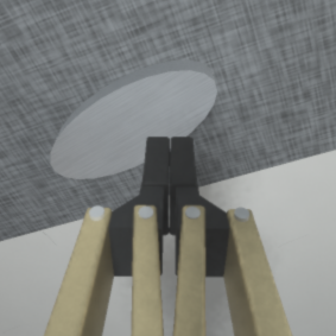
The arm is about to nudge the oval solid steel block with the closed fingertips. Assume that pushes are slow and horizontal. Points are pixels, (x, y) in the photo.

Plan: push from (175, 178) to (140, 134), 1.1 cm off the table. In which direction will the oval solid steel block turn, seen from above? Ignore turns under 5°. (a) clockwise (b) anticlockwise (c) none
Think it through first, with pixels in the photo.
In the photo, it goes mostly up.
The center of mass is at (129, 123).
The push's line passes through the center of mass.
Pushing up, through the center of mass, slides it with almost no turn.
Answer: c
